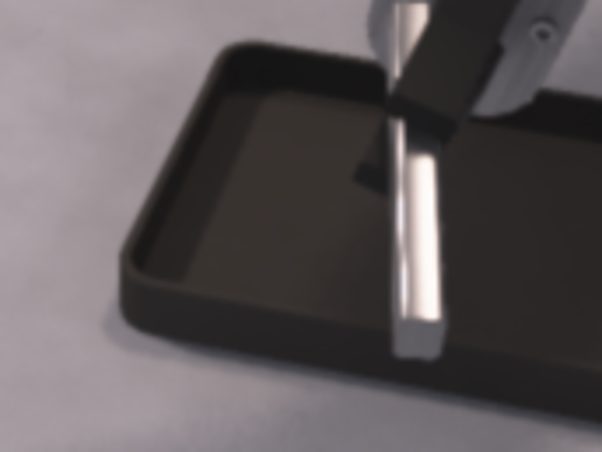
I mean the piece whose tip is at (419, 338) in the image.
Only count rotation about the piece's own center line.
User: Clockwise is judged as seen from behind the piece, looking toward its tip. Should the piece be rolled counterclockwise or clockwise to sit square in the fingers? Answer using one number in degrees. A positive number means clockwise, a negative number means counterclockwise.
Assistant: -12
